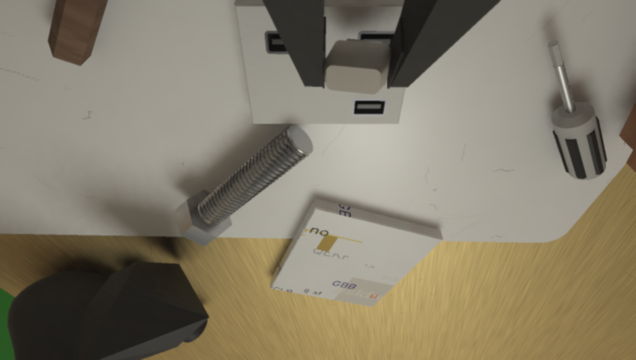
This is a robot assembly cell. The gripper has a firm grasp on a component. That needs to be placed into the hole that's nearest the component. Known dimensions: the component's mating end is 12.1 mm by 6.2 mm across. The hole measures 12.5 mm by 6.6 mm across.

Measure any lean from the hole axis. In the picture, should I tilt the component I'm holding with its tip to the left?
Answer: Yes

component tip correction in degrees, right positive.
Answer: -9.6

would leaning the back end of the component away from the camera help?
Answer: yes

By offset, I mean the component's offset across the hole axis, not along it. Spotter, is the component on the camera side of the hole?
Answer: Yes

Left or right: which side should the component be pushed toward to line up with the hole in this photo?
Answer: right

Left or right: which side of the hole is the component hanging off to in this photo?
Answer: left

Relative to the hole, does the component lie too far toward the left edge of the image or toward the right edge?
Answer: It lies too far toward the left edge.
